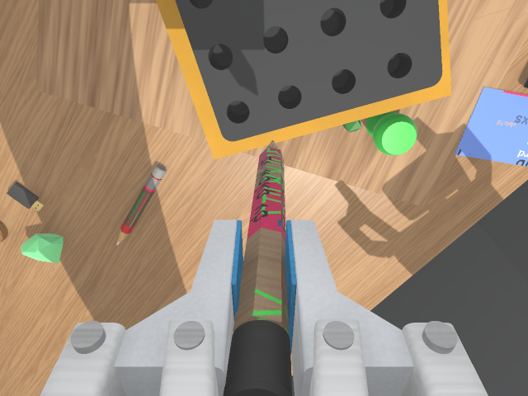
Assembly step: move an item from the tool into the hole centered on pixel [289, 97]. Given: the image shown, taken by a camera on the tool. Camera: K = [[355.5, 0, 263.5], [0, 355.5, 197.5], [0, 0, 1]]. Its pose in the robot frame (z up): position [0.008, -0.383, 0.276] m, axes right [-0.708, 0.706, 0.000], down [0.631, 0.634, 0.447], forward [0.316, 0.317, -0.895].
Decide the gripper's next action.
Tilt the item's tail end 2.3° to the right, pivoting on its leading end. Move the item 10.6 mm to the right and 13.0 mm toward the top of the picture. Then slide it straight in.

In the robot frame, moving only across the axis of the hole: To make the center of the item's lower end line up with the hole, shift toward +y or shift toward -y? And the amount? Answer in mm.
-y, 1.7 mm

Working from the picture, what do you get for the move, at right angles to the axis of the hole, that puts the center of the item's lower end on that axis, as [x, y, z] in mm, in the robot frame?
[-16.7, -1.7, 0.0]

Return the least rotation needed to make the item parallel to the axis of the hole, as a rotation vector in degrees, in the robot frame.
[-2, -2, 0]

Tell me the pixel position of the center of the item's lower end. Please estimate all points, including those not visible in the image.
(272, 141)

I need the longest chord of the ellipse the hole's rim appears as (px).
24 px

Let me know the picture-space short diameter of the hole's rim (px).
23 px

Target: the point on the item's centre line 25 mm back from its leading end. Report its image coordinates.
(271, 159)

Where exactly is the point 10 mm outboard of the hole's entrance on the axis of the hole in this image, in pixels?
(291, 100)

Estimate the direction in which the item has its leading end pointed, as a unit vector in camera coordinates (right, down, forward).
[0.04, -0.44, 0.90]

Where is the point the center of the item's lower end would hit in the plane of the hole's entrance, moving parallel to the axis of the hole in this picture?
(271, 119)
